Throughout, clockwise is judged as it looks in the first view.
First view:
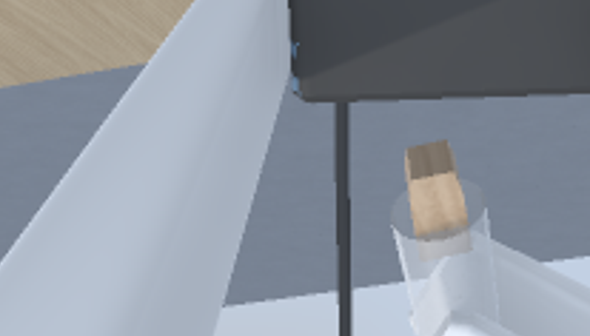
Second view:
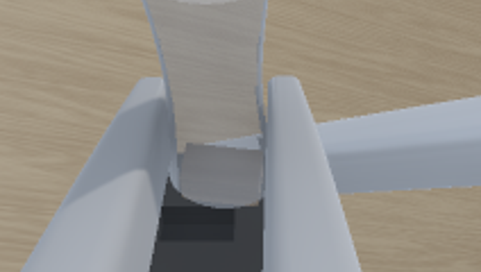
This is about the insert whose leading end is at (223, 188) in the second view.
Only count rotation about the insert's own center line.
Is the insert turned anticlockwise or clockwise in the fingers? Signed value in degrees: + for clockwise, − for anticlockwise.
-7
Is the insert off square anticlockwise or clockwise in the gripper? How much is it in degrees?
Anticlockwise, 7 deg
